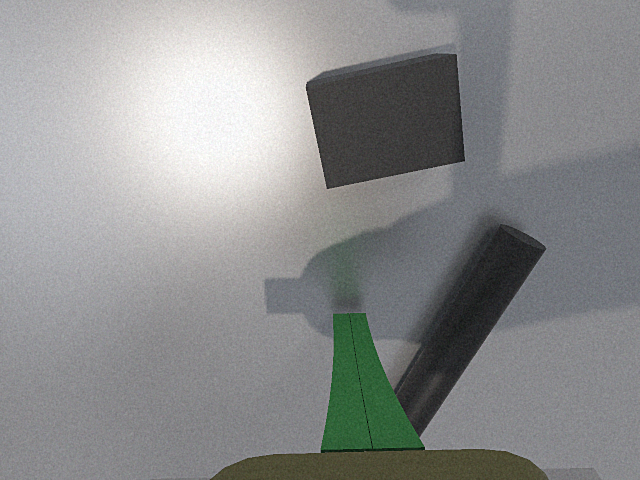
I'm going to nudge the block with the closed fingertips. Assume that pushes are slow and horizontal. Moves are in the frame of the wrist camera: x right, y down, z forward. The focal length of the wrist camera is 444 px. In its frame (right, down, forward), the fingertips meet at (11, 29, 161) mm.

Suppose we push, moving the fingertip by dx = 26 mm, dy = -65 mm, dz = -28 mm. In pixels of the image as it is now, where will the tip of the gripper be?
(442, 119)

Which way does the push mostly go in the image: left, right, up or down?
up

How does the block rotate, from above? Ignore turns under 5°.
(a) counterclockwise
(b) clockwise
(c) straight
a
